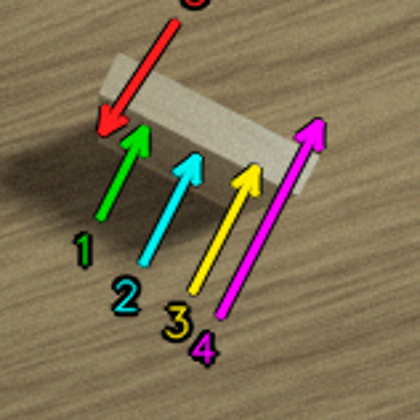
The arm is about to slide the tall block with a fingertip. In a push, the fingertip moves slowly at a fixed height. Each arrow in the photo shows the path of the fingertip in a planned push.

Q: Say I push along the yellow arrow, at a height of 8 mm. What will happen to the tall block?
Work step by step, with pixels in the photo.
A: The push goes from (193, 290) to (255, 169).
In the photo, it goes mostly up.
The center of mass is at (190, 148). Projected to the push's height, it's at (179, 163).
The push's line passes right of the center of mass.
Pushing up, right of the center of mass, turns it counterclockwise.
Answer: It slides, and turns counterclockwise by about 25° (seen from above).
